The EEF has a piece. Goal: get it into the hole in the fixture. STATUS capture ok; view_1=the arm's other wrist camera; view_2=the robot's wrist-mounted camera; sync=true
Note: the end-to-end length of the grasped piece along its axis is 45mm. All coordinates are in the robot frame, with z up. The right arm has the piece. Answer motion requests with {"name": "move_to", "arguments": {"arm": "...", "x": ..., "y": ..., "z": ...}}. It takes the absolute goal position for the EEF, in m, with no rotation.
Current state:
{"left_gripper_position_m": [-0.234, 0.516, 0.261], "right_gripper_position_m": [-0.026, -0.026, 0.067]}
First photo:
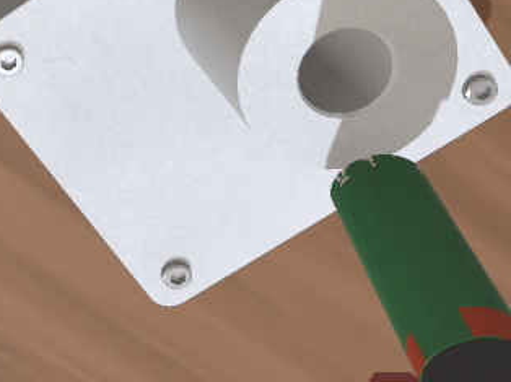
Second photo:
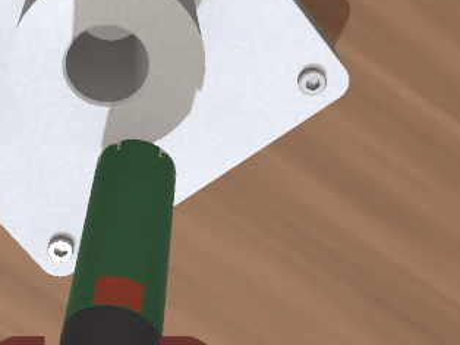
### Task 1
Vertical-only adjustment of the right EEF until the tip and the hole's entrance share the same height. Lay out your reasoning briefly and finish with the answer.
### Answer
Now at [-0.026, -0.026, 0.067]
Move by [0.000, 0.000, -0.003]
x: -0.026 + 0.000 = -0.026
y: -0.026 + 0.000 = -0.026
z: 0.067 - 0.003 = 0.064
So: {"name": "move_to", "arguments": {"arm": "right", "x": -0.026, "y": -0.026, "z": 0.064}}
